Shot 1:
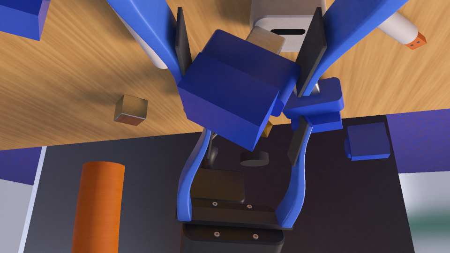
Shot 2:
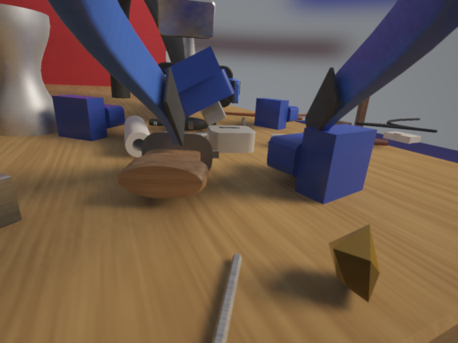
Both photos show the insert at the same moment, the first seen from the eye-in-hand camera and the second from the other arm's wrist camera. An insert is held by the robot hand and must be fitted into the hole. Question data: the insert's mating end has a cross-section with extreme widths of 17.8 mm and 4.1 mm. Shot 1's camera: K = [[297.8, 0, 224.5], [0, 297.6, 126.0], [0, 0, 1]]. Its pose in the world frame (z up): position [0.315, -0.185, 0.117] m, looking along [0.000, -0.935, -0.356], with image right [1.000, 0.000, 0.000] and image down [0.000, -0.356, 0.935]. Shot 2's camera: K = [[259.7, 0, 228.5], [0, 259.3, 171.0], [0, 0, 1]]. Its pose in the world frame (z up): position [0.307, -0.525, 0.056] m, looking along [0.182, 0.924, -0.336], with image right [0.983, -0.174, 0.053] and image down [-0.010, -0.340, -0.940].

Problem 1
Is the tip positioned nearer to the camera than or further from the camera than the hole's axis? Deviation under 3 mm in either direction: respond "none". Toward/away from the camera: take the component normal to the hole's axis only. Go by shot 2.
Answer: none
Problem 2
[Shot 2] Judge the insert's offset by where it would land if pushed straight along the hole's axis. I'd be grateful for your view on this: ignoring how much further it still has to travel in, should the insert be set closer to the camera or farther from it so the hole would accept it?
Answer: closer
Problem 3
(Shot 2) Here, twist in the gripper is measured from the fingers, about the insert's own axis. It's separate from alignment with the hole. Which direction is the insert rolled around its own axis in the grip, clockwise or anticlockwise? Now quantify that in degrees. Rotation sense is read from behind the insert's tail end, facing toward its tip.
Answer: 0°
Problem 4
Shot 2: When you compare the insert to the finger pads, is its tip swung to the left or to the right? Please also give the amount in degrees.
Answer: 28° right
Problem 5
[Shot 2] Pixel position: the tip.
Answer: [217, 121]
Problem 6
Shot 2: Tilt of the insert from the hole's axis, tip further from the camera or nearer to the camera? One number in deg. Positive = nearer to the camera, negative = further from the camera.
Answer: -5
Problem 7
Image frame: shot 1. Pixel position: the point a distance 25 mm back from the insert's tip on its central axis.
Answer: [247, 72]
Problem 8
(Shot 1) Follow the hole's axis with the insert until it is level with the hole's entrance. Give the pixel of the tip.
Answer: [269, 26]
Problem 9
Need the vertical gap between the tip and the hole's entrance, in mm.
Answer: 4.5
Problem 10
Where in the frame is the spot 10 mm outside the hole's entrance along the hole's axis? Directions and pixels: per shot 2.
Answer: [230, 115]
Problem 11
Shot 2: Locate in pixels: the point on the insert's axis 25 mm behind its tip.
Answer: [203, 93]
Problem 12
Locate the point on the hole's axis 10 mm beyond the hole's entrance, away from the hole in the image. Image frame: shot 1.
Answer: [289, 48]
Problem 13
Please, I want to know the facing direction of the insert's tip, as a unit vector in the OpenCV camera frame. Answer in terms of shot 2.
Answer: [0.42, 0.82, 0.39]
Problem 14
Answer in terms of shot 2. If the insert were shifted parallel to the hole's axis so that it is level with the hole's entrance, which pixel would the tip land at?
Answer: [216, 126]
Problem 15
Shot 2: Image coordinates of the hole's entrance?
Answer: [229, 127]
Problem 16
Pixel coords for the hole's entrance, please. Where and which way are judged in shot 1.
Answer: [287, 32]
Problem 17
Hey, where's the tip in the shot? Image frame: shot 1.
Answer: [269, 34]
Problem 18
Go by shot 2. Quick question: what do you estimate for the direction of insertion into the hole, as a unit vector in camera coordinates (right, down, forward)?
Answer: [-0.05, 0.94, 0.34]
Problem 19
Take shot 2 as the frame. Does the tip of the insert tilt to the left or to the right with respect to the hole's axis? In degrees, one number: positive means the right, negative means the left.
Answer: 28
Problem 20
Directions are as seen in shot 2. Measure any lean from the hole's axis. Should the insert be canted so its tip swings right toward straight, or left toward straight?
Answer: Left
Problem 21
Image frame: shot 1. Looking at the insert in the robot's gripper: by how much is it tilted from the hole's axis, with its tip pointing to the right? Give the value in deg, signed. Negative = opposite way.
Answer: 28
